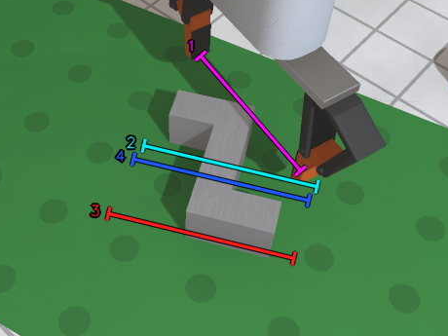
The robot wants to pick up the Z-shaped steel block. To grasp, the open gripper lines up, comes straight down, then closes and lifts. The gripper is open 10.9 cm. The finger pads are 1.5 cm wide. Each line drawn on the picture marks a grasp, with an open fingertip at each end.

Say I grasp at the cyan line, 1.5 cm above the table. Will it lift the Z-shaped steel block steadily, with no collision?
Yes.
